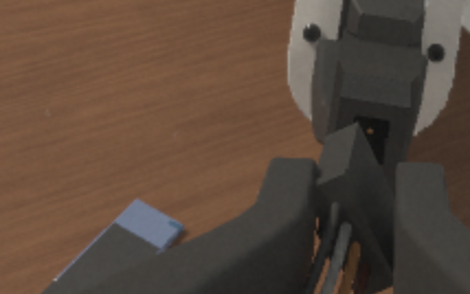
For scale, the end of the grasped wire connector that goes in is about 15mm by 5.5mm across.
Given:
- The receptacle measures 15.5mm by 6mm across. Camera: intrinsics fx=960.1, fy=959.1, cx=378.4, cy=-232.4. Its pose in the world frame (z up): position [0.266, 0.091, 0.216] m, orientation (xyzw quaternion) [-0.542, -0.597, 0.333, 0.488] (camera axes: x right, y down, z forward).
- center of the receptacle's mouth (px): [365, 160]
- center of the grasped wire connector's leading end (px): [363, 172]
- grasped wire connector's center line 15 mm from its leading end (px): [353, 223]
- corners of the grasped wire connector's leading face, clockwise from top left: [326, 135], [358, 121], [400, 209], [368, 223]
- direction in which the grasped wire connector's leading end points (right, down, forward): [0.07, -0.05, 1.00]
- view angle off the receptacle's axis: 31.8 degrees
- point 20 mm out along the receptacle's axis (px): [357, 239]
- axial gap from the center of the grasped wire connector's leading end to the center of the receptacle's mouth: 11 mm
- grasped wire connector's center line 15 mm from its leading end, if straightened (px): [356, 235]
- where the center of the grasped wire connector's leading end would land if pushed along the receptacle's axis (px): [367, 134]
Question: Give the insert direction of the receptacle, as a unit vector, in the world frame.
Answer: [-0.98, 0.14, -0.14]
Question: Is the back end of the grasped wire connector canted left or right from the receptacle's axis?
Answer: left
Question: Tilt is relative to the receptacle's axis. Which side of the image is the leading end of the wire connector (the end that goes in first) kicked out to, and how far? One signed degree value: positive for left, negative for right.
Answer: -2.3°
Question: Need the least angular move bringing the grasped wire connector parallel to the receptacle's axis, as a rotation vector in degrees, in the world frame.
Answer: [0, 6, 3]
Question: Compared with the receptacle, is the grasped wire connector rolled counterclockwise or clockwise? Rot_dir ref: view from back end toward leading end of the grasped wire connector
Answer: counterclockwise
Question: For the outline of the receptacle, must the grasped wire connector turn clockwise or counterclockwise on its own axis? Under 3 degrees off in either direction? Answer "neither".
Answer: clockwise
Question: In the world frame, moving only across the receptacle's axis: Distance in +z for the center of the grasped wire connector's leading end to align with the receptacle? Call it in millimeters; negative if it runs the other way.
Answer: -5
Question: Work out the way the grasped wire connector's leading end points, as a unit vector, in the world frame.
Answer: [-0.95, 0.19, -0.24]
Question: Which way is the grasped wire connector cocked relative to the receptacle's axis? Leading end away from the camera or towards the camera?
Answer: away
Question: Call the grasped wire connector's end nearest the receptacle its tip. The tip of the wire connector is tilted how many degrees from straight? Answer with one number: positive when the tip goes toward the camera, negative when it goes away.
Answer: -6.2°
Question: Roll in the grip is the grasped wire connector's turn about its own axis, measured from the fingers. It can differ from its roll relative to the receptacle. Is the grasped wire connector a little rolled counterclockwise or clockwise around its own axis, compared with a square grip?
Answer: counterclockwise
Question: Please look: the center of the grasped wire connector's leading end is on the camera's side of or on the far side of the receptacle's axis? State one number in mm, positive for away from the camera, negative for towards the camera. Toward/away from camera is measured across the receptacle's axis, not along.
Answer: -5
